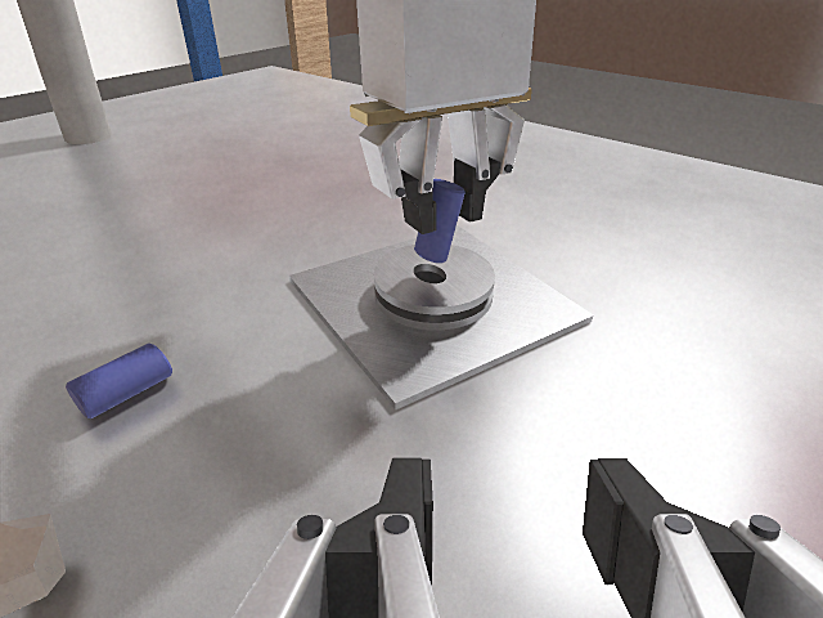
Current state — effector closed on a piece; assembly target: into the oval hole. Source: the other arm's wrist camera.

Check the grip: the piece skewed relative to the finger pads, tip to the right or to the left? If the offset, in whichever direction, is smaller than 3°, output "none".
left
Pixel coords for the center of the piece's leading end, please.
(430, 255)
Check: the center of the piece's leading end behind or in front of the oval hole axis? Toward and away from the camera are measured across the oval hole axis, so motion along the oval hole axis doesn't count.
in front
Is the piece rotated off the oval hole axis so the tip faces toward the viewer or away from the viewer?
toward
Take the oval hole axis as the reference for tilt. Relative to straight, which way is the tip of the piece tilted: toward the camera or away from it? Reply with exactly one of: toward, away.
toward
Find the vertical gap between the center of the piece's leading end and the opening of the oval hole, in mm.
15
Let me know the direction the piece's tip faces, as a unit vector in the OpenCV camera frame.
[-0.22, 0.88, 0.42]
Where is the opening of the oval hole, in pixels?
(429, 273)
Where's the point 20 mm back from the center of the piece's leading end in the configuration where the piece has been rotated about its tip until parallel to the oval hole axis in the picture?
(430, 223)
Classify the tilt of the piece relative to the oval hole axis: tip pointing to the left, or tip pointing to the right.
left
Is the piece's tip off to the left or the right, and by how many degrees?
The left, 12°
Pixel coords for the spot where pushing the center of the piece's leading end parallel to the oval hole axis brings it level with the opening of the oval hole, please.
(429, 278)
